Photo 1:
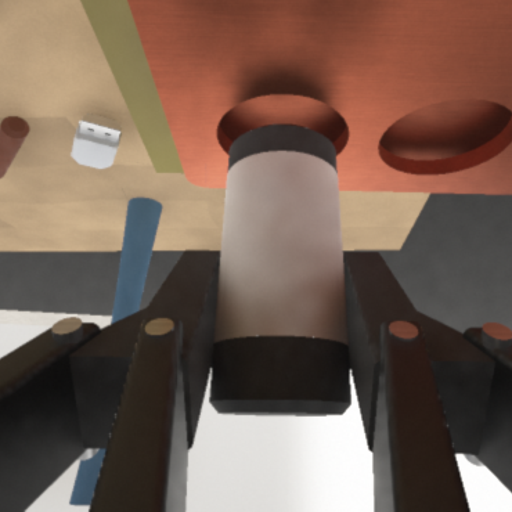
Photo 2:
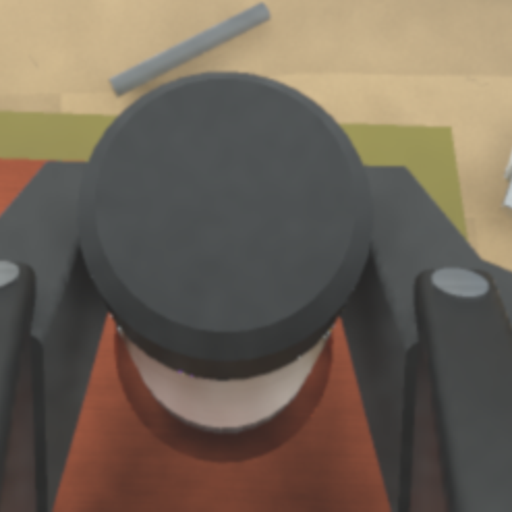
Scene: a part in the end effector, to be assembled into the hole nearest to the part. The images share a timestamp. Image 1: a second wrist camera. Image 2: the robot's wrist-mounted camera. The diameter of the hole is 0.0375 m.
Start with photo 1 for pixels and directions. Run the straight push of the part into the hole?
Yes. It's lined up and straight, so push it straight in.
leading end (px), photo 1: (282, 151)
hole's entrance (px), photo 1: (282, 138)
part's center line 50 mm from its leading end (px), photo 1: (280, 341)
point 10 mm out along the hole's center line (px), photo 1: (282, 168)
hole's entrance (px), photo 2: (223, 335)
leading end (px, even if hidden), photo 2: (223, 332)
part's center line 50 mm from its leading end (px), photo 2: (224, 238)
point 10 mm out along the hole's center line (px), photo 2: (223, 322)
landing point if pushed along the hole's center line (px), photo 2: (223, 338)
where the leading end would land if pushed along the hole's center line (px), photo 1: (282, 137)
